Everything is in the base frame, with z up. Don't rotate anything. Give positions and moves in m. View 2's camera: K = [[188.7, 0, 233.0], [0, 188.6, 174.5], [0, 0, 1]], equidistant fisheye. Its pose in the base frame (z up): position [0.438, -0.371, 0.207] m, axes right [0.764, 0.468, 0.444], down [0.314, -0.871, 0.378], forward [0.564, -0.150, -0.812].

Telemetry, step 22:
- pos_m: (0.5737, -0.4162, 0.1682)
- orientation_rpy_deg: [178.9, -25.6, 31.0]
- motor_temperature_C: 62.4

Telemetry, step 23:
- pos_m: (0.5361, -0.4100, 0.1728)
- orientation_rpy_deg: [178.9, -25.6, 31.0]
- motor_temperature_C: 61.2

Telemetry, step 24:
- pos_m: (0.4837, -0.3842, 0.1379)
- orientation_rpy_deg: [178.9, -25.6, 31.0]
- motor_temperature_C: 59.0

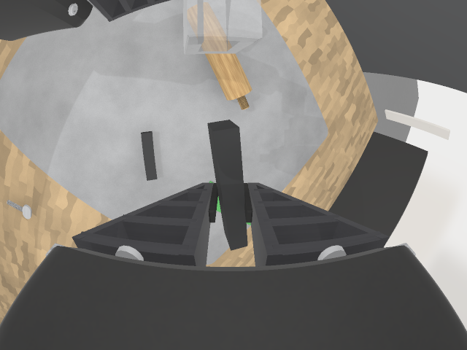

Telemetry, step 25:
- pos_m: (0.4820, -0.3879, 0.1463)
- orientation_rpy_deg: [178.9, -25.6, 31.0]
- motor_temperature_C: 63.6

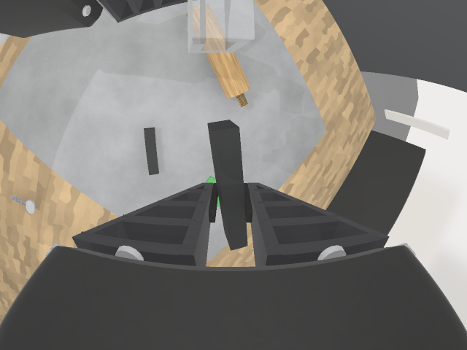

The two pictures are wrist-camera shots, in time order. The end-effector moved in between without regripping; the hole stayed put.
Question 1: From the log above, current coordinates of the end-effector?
(0.4820, -0.3879, 0.1463)
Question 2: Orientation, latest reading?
[178.9, -25.6, 31.0]
